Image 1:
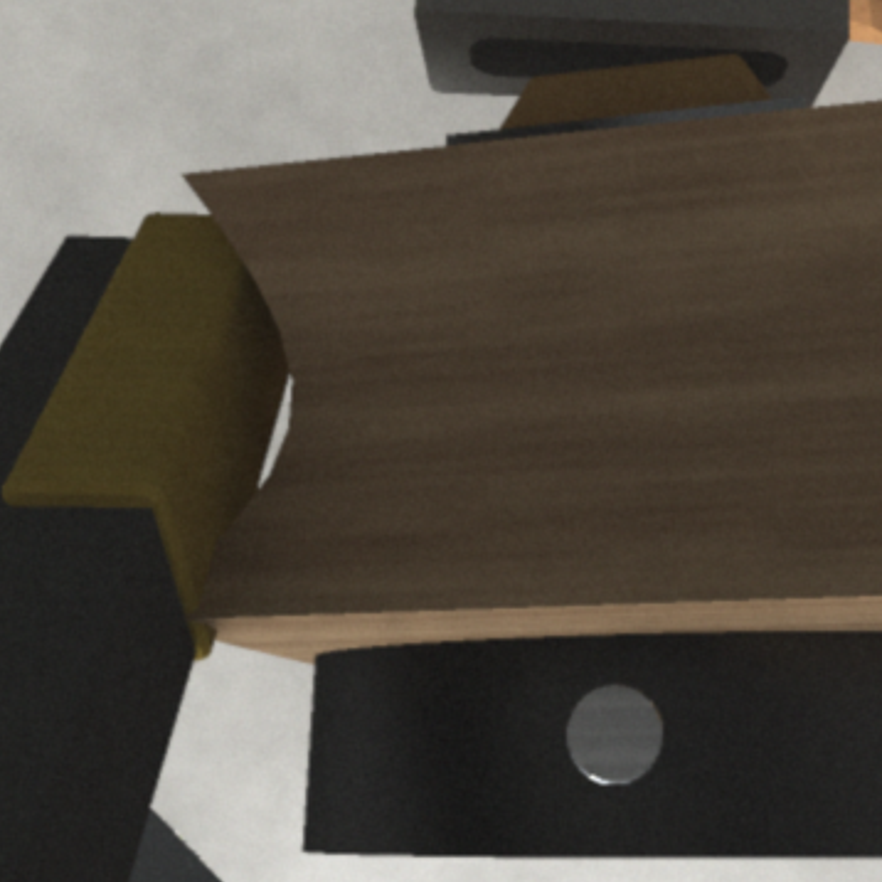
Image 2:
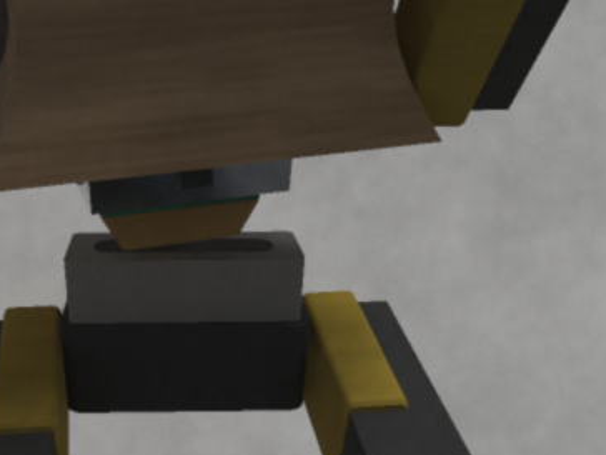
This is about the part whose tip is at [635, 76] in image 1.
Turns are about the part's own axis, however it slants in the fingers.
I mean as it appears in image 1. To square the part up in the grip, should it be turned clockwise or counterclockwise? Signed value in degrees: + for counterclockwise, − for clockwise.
-15
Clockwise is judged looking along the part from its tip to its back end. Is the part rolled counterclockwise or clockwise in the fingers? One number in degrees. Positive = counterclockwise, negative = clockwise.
-15
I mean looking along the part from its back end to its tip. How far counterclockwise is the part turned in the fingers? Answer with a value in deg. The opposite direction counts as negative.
15
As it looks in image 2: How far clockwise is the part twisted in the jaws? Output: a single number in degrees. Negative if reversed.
-15
